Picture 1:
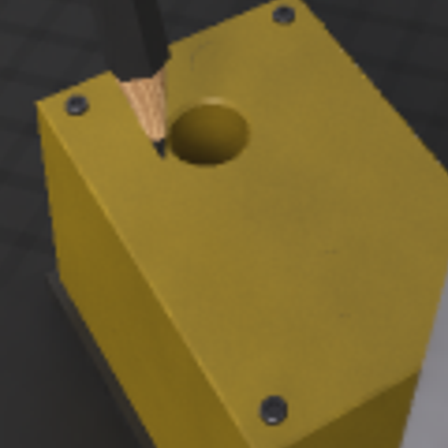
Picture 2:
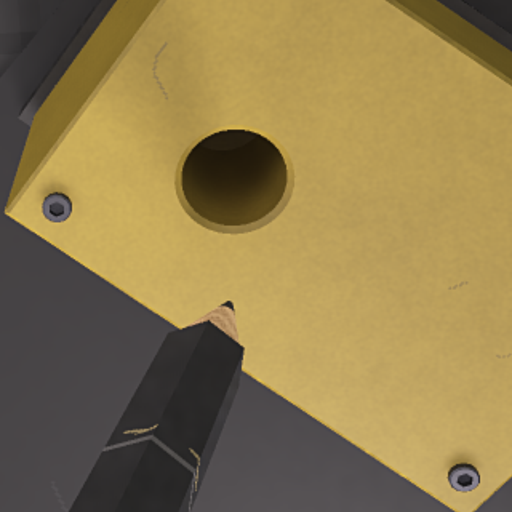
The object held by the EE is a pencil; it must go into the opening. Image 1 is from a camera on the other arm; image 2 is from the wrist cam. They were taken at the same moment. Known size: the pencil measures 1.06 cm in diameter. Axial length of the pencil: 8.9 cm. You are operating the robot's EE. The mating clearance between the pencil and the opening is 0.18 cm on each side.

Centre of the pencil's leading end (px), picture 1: (163, 156)
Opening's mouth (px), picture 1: (208, 131)
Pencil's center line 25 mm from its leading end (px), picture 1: (131, 34)
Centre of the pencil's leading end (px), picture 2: (229, 304)
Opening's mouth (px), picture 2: (234, 180)
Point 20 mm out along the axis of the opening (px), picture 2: (242, 235)
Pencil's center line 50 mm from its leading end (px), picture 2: (149, 475)
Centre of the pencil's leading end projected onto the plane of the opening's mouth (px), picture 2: (226, 278)
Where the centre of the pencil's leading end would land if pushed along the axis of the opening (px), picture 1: (166, 192)

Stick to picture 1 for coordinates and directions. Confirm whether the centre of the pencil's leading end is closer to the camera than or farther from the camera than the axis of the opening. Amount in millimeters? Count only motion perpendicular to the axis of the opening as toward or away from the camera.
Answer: Closer, 12.4 mm

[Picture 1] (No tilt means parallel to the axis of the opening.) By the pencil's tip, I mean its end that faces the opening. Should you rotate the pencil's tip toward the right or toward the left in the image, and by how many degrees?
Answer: Toward the left, 8°

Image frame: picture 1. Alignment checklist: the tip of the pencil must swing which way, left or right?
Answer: left

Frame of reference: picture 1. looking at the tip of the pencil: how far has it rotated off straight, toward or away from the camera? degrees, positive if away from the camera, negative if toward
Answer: -9°

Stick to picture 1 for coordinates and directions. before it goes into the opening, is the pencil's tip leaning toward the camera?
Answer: yes

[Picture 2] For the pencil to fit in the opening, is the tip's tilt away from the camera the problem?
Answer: Yes

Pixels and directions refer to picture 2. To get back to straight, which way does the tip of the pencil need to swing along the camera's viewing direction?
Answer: Toward the camera
